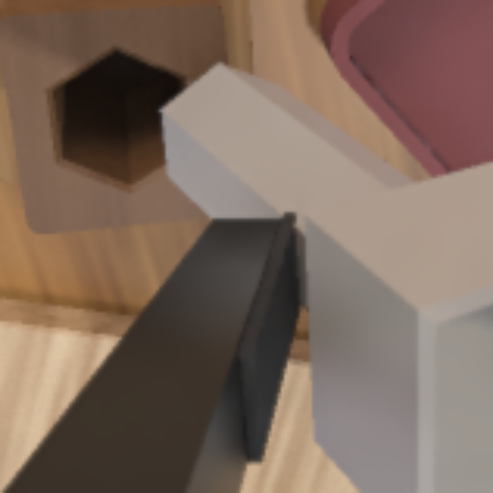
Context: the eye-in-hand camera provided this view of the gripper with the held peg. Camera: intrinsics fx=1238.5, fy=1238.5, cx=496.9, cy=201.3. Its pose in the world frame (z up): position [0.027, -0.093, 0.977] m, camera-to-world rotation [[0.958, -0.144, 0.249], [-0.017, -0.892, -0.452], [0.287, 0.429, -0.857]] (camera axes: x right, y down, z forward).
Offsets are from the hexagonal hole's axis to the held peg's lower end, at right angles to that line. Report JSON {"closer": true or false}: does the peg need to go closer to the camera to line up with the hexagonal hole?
{"closer": true}
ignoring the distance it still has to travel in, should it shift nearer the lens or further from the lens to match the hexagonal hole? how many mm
nearer the lens, 1.5 mm
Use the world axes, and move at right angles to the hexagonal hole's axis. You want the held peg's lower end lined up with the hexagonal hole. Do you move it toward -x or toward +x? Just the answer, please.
-x
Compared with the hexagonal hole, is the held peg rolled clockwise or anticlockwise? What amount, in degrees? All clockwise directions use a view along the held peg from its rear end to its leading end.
0.3° anticlockwise
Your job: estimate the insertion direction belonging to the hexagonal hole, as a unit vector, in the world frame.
[0.00, 0.00, -1.00]
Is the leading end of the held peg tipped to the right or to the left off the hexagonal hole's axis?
left
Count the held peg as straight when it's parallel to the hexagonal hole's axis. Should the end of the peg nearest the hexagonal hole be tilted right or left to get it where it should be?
right
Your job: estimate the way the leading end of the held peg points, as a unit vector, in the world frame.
[-0.32, 0.04, -0.95]
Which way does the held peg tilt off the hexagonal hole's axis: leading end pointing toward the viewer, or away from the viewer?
toward
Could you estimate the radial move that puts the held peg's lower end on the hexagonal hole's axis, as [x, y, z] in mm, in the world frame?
[-11.4, 1.3, 0.0]
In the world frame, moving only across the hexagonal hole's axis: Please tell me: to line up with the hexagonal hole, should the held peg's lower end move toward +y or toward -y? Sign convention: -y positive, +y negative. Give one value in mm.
-1.3
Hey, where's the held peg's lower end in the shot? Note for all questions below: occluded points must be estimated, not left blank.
(220, 127)
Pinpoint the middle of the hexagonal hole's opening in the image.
(124, 121)
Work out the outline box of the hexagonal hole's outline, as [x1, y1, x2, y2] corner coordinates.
[53, 55, 191, 184]
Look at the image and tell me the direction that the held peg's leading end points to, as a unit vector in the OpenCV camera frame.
[-0.58, -0.39, 0.71]
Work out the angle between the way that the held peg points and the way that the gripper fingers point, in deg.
34.3
